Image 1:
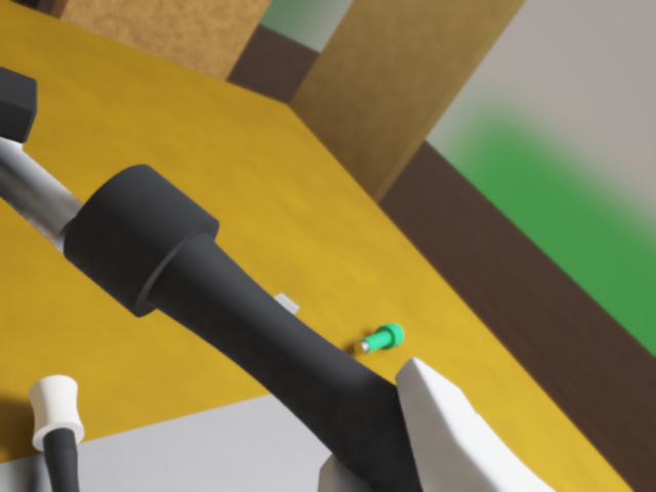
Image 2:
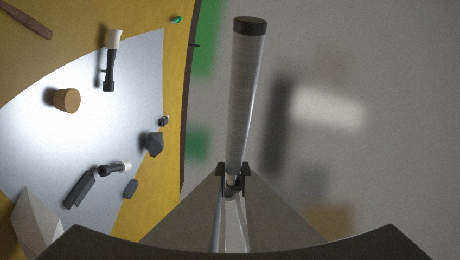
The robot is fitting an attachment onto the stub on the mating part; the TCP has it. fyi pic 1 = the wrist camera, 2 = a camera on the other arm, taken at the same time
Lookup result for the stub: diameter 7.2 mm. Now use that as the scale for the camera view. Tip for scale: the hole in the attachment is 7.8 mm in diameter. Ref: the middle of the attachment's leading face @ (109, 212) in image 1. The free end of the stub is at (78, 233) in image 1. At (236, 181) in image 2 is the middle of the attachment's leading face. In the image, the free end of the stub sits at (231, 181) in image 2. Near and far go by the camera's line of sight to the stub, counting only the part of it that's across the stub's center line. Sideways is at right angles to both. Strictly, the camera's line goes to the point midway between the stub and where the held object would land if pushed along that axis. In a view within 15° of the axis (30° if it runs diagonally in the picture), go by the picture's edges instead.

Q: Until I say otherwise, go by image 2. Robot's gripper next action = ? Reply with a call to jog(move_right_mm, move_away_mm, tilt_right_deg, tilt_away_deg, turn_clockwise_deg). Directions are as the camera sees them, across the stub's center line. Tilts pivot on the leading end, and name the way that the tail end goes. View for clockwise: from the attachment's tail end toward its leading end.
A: jog(-4.7, -2.1, 7, -12, 0)
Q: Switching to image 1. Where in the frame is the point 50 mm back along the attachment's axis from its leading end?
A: (388, 439)
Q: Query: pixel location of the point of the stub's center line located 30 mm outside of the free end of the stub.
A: (227, 365)
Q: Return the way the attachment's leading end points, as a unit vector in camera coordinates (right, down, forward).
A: [-0.78, -0.62, 0.10]
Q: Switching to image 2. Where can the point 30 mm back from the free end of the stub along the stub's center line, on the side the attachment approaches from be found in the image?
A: (229, 194)
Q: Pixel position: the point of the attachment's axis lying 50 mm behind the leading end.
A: (229, 192)
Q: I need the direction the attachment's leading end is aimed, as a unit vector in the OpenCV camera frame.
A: [0.16, -0.51, -0.85]
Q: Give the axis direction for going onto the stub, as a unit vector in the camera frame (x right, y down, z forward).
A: [0.07, -0.68, -0.73]
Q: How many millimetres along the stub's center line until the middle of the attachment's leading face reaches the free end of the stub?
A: 2.0 mm
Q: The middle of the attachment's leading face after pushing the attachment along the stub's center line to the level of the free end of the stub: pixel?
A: (236, 180)
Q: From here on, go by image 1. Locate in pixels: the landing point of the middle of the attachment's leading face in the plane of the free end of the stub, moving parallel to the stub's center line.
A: (99, 204)
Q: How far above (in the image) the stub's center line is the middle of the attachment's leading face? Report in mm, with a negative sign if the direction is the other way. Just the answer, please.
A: 5.0
